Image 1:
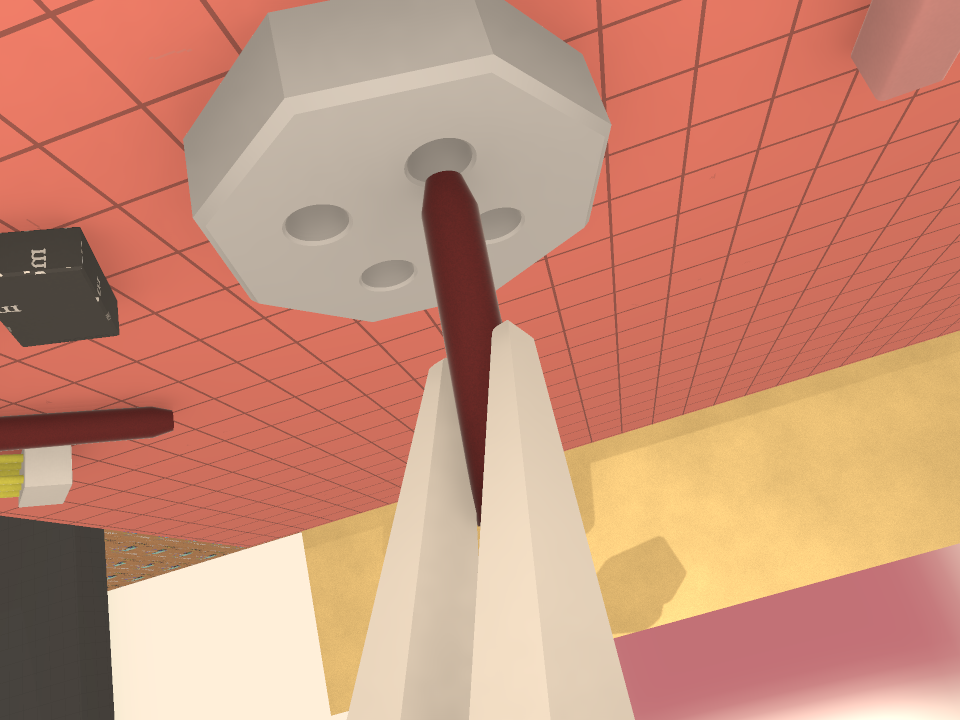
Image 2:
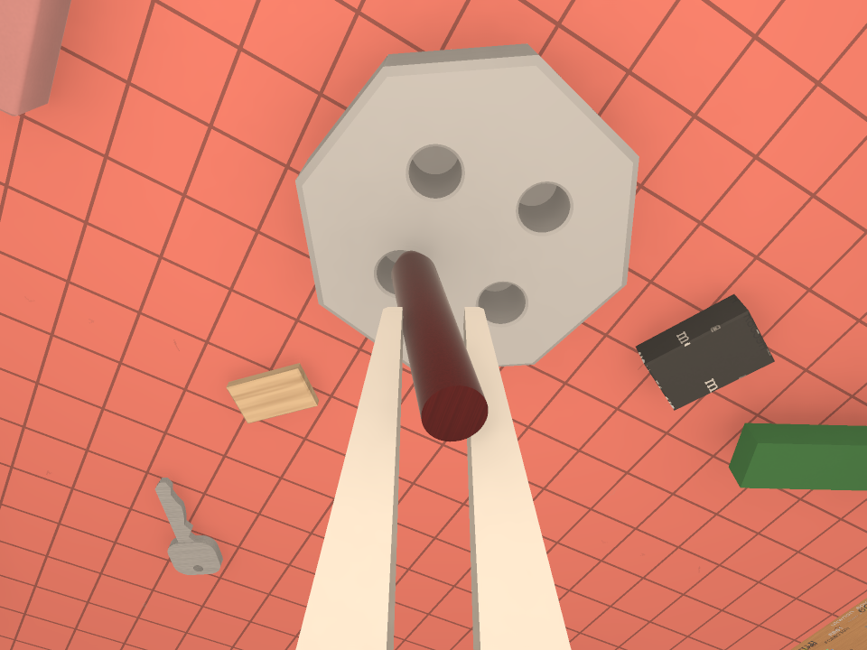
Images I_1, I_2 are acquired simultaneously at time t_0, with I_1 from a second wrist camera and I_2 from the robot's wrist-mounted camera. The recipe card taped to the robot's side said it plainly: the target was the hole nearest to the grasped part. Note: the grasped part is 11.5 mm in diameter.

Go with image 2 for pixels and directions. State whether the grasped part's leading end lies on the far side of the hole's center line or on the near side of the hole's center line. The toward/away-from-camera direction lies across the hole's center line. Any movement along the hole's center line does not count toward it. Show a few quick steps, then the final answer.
Image 2: tip at (410, 264), hole at (400, 274)
Image 1: tip at (443, 180), hole at (440, 163)
Let g be the gap along the axis, d the offset away from image 2's camera, and s the offset to the right in image 2
s ≈ 2.4 mm
In image 2 it looks -3.0 mm out along the axis: 0.45 g + 0.89 d - 0.01 s = -3.0
In image 1 it looks 3.3 mm out along the axis: 0.8 g - 0.53 d + 0.29 s = 3.3
Solving: g = 0.8 mm, d = -3.7 mm
Final answer: near side

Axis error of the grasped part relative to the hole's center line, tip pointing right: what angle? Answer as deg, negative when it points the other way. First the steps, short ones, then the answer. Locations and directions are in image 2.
Tip at (410, 264)
50 mm back along its center line: (439, 361)
If it were straight, that would be at (403, 375)
The difference has a component of 34.8 px right
At about 5.17 px/mm, that's 34.8 / 5.17 = 6.7 mm
Its rear end leans asin(6.7 / 50) = 8° that way, so its tip points left
Final answer: -8

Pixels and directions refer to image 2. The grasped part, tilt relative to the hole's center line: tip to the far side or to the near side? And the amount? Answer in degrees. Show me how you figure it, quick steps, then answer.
Tip at (410, 264)
50 mm back along its center line: (439, 361)
If it were straight, that would be at (403, 375)
The difference has a component of 15.4 px to the near side
At about 4.24 px/mm, that's 15.4 / 4.24 = 3.6 mm
Its rear end leans asin(3.6 / 50) = 4° that way, so its tip points to the far side
Final answer: far side, 4°
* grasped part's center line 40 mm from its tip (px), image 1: (480, 372)
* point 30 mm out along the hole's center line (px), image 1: (479, 297)
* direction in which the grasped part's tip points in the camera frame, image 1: [-0.18, -0.95, 0.24]
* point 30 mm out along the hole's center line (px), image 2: (394, 334)
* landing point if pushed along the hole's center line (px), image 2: (411, 263)
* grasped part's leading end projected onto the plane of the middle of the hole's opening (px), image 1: (443, 177)

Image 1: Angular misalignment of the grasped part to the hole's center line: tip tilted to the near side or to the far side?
near side

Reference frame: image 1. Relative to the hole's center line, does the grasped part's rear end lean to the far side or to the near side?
far side
